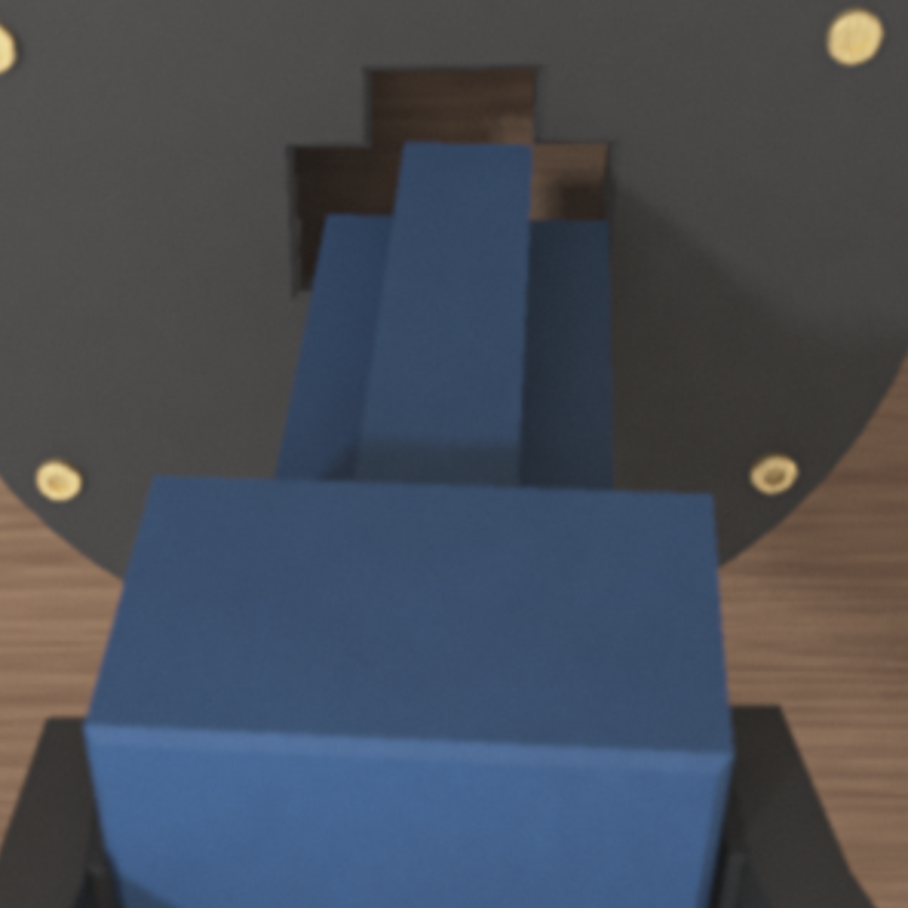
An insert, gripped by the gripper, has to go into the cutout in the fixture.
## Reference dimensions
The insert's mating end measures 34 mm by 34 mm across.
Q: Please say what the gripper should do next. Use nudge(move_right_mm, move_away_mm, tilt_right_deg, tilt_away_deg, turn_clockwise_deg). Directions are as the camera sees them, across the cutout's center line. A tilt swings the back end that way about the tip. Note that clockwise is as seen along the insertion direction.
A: nudge(-1.4, -3.0, 5, 0, 1)
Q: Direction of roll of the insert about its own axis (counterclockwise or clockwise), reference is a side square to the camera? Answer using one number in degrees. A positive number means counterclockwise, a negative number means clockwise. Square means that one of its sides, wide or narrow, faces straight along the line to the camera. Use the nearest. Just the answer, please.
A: 4
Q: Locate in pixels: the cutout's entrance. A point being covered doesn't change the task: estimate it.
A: (451, 223)
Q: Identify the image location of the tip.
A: (466, 273)
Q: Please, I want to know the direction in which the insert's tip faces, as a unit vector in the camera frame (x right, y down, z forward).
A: [0.09, -0.71, 0.70]
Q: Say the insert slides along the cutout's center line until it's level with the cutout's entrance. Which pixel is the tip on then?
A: (463, 244)
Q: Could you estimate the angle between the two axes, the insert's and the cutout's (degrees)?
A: 5°
